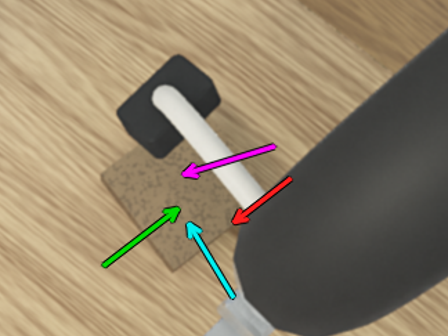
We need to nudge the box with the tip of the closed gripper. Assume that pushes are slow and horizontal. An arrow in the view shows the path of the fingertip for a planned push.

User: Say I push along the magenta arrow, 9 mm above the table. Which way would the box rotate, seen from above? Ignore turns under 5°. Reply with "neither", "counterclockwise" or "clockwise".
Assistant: counterclockwise

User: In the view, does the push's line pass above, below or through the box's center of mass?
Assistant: Above it

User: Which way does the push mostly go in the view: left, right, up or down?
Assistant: left

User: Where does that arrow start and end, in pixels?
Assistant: From [273, 146] to [184, 174]
